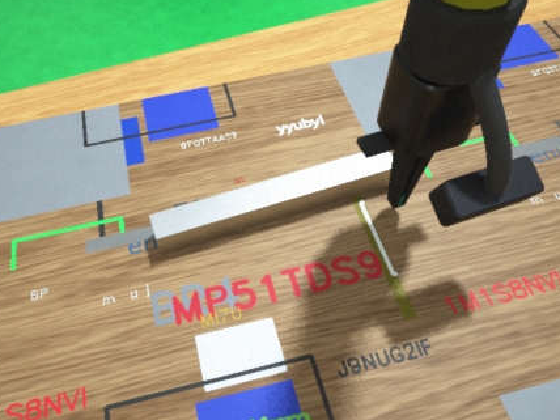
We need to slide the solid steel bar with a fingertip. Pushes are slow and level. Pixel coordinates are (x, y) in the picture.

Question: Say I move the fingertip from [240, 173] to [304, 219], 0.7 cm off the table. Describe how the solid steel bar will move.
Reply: It slides along with almost no turn.
